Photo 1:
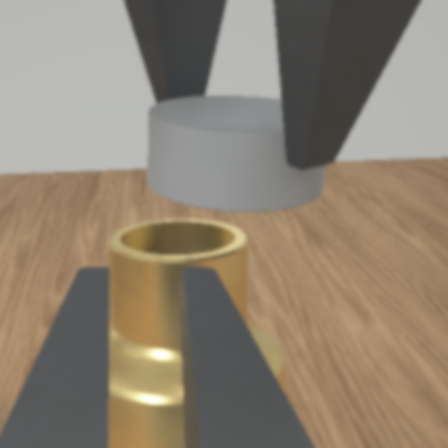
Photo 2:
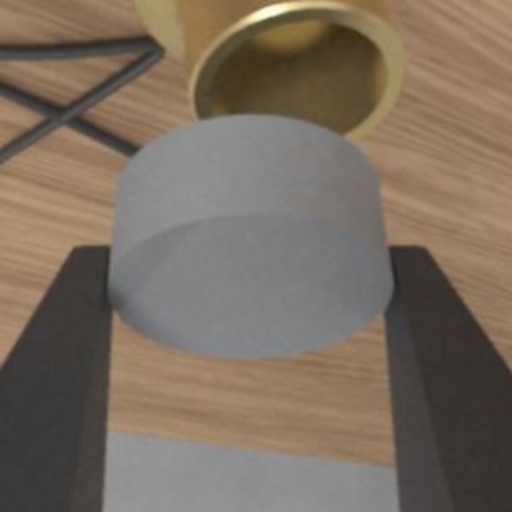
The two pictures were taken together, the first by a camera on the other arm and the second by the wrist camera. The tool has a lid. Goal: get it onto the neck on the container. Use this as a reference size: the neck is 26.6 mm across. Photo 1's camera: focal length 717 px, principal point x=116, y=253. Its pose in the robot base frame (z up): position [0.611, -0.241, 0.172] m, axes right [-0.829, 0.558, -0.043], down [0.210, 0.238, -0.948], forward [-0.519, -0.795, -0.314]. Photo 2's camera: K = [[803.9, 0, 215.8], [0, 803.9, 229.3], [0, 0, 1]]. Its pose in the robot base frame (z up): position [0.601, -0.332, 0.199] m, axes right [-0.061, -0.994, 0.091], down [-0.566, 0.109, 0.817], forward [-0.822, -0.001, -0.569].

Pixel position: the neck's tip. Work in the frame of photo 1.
x=177, y=237

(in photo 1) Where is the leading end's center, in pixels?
x=233, y=183

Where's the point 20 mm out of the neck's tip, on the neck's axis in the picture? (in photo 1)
x=175, y=132

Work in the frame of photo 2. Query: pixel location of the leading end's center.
x=247, y=202

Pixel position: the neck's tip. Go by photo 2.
x=298, y=92

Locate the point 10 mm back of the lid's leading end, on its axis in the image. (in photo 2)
x=249, y=273

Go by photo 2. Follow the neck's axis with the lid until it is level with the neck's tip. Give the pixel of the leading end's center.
x=238, y=137

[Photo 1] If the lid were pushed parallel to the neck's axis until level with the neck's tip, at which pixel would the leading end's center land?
x=233, y=238

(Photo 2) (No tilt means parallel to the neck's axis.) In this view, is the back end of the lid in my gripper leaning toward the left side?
Yes

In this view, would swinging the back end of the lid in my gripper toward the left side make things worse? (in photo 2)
Yes

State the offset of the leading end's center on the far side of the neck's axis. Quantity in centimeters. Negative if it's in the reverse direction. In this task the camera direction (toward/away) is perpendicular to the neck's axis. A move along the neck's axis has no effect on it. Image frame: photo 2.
0.63

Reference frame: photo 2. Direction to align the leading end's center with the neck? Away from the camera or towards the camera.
towards
